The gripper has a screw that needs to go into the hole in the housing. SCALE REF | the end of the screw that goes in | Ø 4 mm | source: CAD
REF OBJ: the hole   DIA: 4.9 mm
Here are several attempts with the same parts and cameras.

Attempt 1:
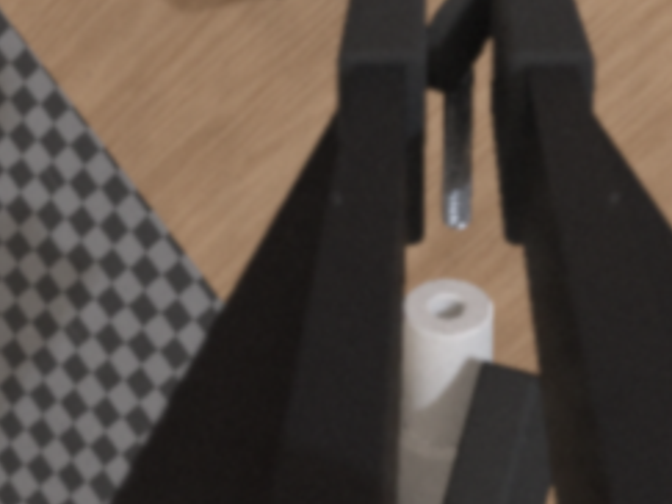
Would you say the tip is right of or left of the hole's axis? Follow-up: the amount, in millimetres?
Right, 1.1 mm
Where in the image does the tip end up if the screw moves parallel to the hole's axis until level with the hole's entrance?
[455, 345]

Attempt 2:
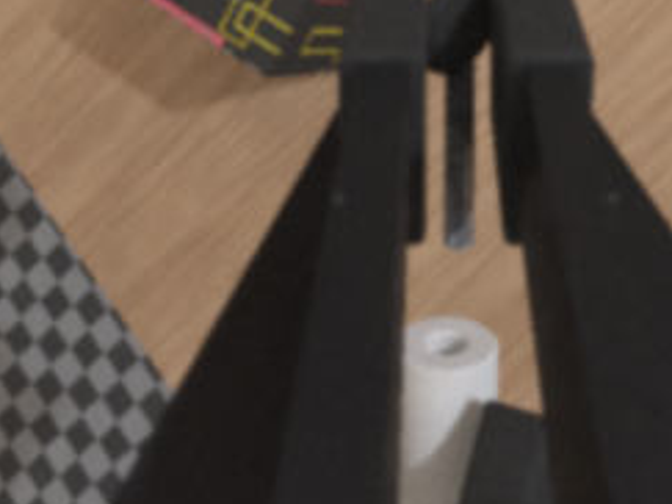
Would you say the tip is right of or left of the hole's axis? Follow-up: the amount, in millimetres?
Right, 1.5 mm
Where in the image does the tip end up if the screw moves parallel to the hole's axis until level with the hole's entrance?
[458, 336]
